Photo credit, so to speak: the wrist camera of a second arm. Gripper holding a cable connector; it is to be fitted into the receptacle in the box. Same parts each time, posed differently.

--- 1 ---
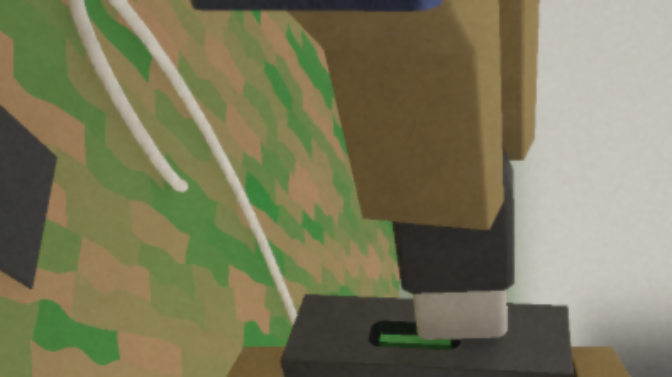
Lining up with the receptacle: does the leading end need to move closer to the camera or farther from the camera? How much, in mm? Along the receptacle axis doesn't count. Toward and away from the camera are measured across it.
Closer, 0.9 mm

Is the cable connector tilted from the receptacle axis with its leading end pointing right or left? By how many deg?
Right, 5°

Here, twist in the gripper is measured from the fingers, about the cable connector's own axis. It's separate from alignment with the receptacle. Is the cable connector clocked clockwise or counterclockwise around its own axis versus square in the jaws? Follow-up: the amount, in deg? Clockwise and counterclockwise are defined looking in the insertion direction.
Counterclockwise, 15°

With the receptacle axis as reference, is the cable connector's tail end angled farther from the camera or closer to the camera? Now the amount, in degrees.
Closer, 1°
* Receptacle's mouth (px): (415, 335)
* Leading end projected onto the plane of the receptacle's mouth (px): (462, 331)

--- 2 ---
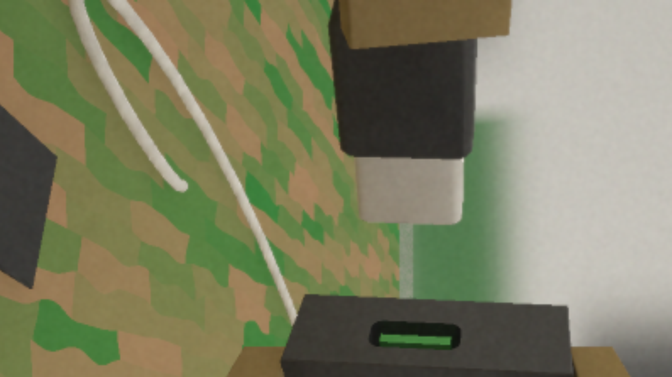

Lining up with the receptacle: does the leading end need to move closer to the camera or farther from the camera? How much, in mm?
0.0 mm

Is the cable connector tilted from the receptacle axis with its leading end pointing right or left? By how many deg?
0°

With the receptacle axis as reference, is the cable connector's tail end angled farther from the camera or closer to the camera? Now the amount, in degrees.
0°
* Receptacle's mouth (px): (415, 335)
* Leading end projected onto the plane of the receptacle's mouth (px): (414, 335)

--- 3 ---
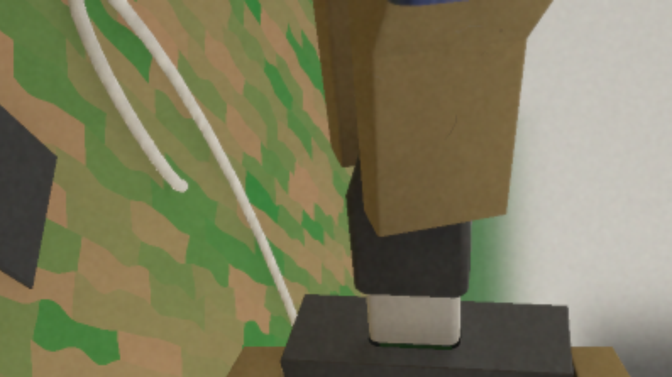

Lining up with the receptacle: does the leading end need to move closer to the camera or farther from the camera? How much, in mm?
0.0 mm

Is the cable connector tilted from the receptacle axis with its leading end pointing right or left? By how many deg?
0°

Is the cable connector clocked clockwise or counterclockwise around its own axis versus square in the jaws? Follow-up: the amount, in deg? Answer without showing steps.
Clockwise, 23°

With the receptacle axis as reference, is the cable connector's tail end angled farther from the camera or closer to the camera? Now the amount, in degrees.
Farther, 1°
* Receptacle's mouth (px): (415, 335)
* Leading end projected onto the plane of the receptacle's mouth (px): (415, 335)

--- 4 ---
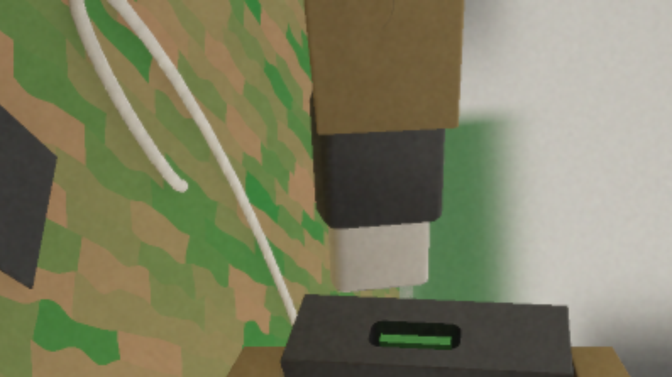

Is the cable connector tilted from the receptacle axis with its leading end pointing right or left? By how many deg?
Left, 3°

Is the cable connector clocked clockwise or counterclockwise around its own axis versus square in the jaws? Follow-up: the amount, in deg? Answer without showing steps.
Counterclockwise, 10°

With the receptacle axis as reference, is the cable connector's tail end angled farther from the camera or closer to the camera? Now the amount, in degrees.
Farther, 11°
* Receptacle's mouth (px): (415, 335)
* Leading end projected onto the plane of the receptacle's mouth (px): (383, 335)
